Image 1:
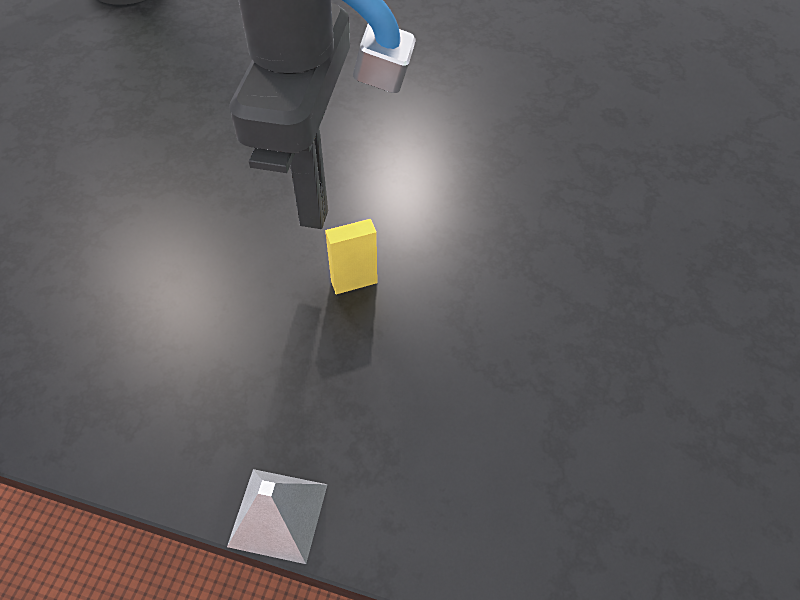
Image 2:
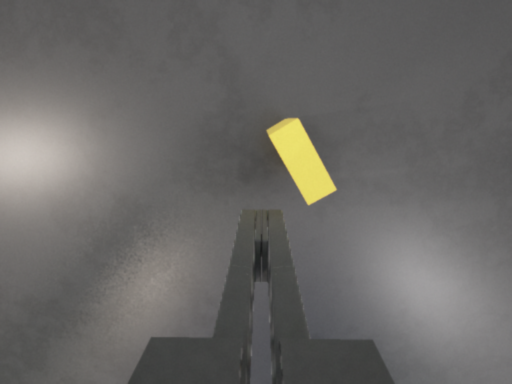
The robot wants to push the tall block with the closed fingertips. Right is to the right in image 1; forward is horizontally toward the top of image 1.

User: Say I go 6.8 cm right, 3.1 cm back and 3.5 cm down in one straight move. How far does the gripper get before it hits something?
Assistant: About 2.1 cm
